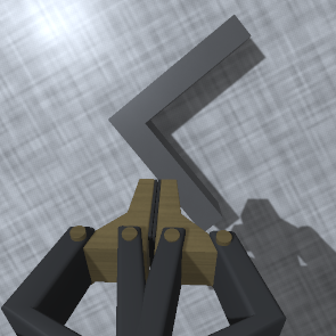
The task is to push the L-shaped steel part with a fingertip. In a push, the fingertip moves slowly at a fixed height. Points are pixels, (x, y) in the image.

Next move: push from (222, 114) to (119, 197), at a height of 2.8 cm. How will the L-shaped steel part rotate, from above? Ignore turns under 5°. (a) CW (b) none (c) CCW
a
